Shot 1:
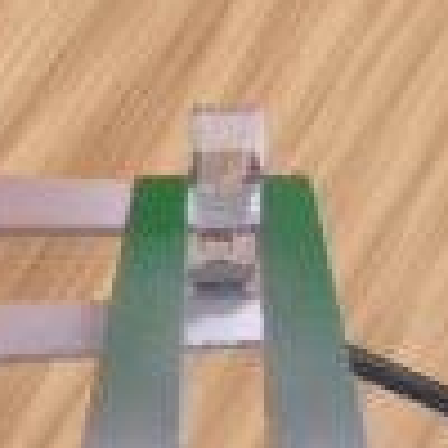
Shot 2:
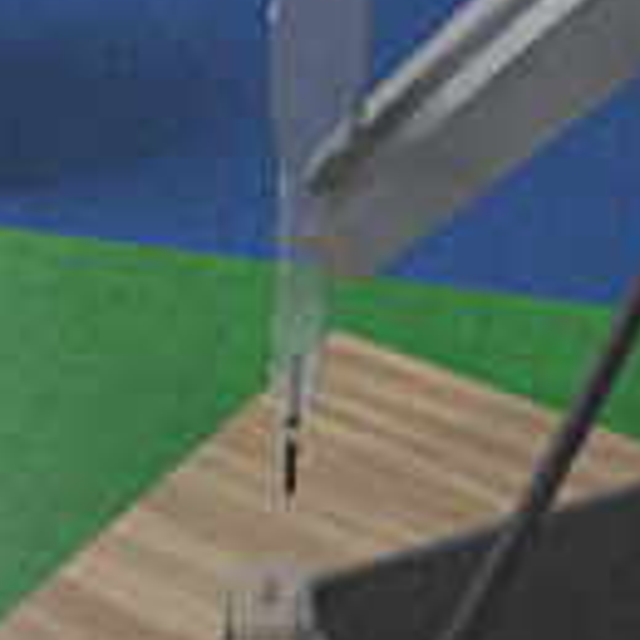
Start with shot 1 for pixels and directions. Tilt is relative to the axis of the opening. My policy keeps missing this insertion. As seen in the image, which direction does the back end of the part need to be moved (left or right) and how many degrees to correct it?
Left, 1.7 degrees
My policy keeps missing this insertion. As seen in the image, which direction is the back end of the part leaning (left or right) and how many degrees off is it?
Right, 1.7 degrees
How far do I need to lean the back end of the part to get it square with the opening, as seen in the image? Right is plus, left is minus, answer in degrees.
-1.7°
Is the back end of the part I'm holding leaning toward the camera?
Yes.
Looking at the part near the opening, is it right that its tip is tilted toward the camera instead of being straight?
No
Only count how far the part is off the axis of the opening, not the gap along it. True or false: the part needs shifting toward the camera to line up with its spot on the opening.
False
